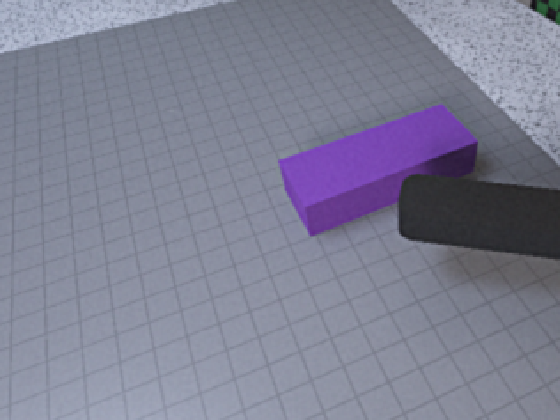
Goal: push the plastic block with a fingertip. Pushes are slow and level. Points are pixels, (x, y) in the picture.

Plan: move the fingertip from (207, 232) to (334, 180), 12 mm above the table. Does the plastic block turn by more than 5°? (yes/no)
no
